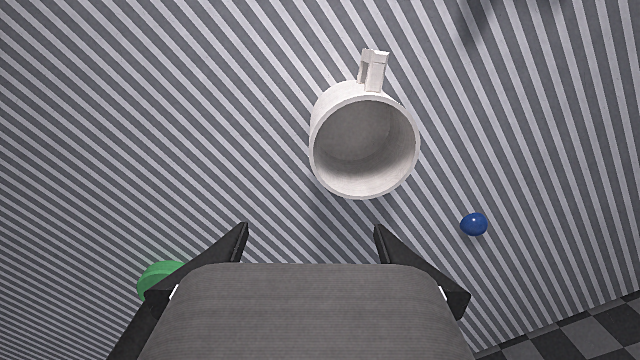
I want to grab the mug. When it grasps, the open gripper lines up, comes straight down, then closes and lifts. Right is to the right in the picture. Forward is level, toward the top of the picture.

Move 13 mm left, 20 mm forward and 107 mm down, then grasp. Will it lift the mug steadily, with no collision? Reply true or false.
true

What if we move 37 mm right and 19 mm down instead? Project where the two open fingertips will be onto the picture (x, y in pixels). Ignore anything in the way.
(322, 205) and (432, 207)

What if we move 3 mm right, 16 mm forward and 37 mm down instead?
(263, 166) and (369, 168)

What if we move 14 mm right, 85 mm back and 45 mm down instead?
(292, 277) and (370, 278)

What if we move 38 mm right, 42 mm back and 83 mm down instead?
(321, 205) and (394, 206)
